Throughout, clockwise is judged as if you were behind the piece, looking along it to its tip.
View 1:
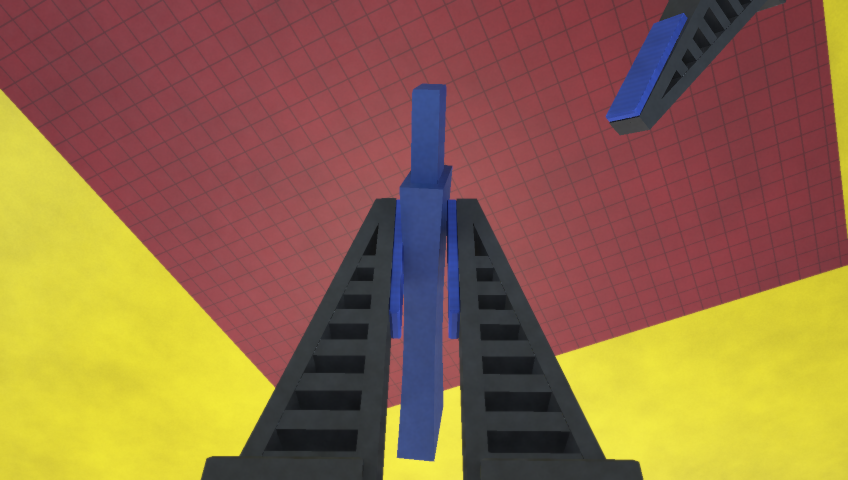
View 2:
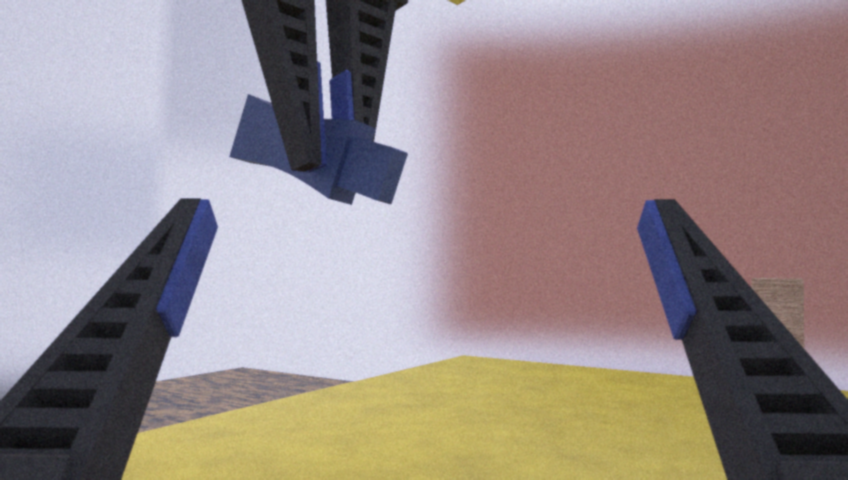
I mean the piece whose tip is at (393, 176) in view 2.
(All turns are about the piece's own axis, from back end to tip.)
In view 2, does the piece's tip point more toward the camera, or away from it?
toward
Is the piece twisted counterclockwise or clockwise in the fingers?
counterclockwise
